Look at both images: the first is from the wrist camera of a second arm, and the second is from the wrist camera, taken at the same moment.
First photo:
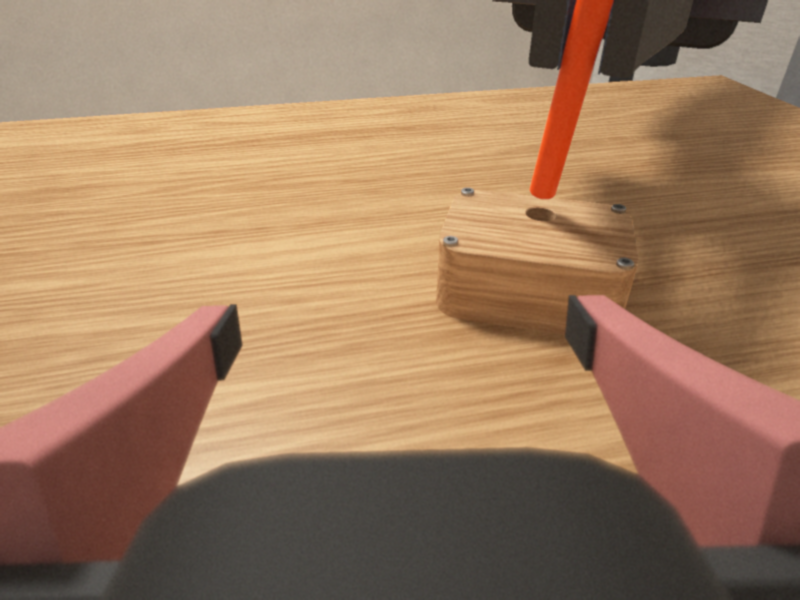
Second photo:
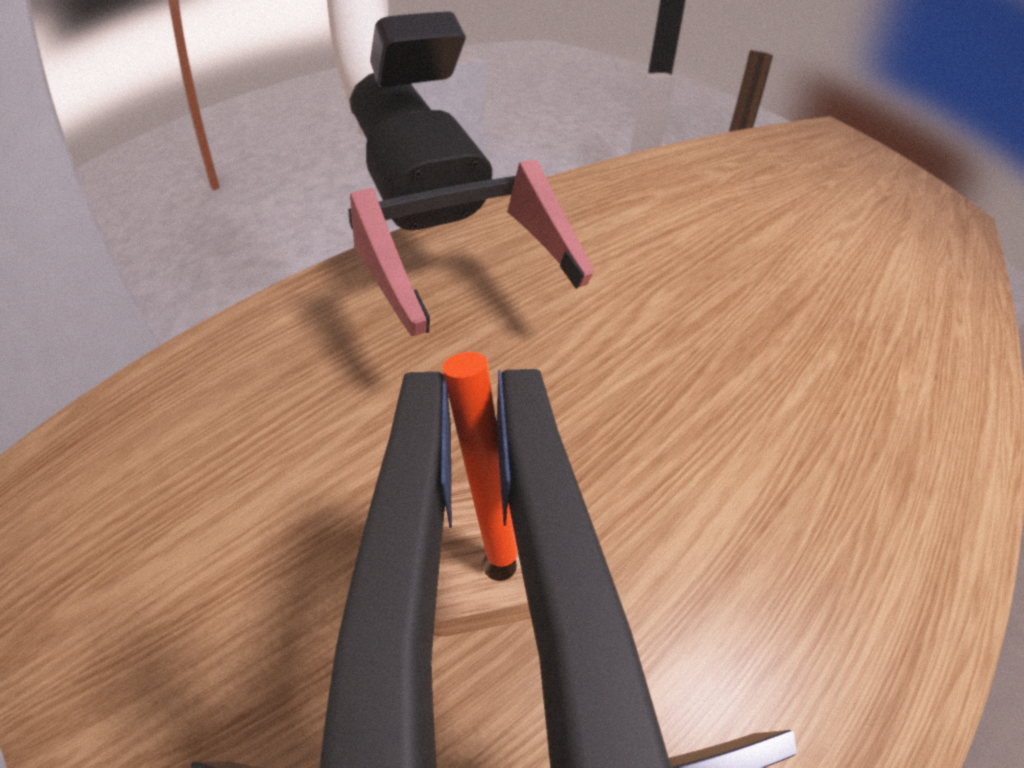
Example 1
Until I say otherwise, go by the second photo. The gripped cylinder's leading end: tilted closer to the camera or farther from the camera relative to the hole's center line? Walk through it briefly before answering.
Leading end at (501, 553)
50 mm back along its center line: (481, 454)
If it were straight, that would be at (506, 488)
The difference has a component of 34.7 px farther from the camera
At about 3.19 px/mm, that's 34.7 / 3.19 = 10.9 mm
Its top leans asin(10.9 / 50) = 13° that way, so its leading end points closer to the camera
So: closer

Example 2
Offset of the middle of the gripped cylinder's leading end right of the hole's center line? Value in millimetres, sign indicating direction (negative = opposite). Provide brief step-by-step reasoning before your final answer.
Leading end at (501, 553), hole at (499, 564)
Gap along the axis ≈ 10.7 mm
Pushed straight in, it lands at (501, 563)
Its miss has a component of 1.7 px right
Scale that way ≈ 2.69 px/mm
Offset = 1.7 / 2.69 = 0.6 mm
So: 0.6

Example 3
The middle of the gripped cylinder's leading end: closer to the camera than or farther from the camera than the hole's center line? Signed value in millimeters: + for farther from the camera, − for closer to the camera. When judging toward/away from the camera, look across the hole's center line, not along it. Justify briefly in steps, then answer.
The second photo: leading end at (501, 553), hole at (499, 564)
The first photo: leading end at (542, 190), hole at (541, 213)
Let g be the gap along the axis, d the offset away from the second photo's camera, and s the offset to the right in the second photo
s ≈ 0.6 mm
In the second photo it looks 4.1 mm out along the axis: 0.32 g + 0.95 d - 0.01 s = 4.1
In the first photo it looks 9.3 mm out along the axis: 0.89 g - 0.43 d + 0.13 s = 9.3
Solving: g = 10.7 mm, d = 0.7 mm
So: 0.7
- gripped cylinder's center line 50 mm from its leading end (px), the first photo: (573, 79)
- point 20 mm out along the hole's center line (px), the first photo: (548, 169)
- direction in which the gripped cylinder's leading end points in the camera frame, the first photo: [-0.02, 0.62, 0.78]
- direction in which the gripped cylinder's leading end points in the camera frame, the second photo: [0.09, 0.80, 0.59]
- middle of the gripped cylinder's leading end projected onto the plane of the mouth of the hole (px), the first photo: (539, 214)
